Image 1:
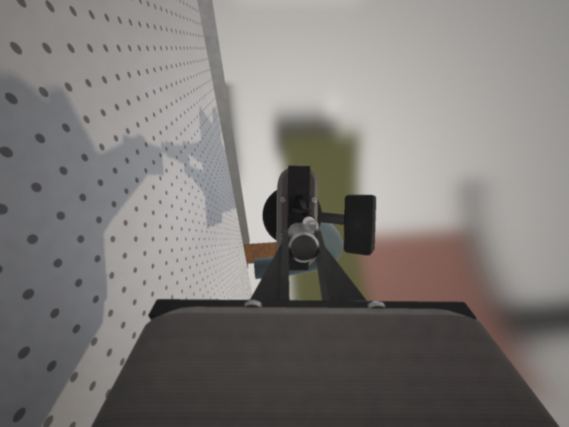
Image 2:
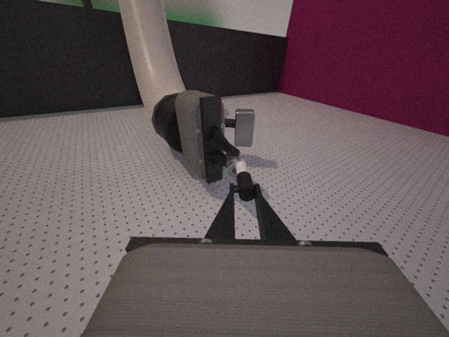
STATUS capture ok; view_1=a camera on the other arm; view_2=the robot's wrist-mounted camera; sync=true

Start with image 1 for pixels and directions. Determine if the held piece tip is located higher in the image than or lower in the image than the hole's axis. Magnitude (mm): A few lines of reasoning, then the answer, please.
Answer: Tip at (312, 227), hole at (298, 233)
Gap along the axis ≈ 0.4 mm
Pushed straight in, it lands at (312, 227)
Its miss has a component of 6.1 px up in the image
Scale that way ≈ 1.74 px/mm
Offset = 6.1 / 1.74 = 3.5 mm
=> 3.5 mm higher
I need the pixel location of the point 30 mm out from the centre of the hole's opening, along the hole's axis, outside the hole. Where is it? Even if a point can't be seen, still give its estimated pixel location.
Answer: (295, 225)
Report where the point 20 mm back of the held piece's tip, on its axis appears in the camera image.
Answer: (308, 222)
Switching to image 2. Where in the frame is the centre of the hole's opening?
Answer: (235, 171)
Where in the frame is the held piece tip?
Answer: (240, 162)
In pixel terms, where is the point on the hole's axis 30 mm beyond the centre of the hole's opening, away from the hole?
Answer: (239, 196)
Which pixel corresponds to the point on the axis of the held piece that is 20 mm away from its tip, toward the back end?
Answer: (243, 177)
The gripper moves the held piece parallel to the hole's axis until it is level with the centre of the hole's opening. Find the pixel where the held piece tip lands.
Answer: (240, 162)
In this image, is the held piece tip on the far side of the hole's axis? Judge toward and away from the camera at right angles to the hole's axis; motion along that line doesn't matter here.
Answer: No
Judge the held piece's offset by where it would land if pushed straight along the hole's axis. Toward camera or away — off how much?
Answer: 7.1 mm toward the camera.
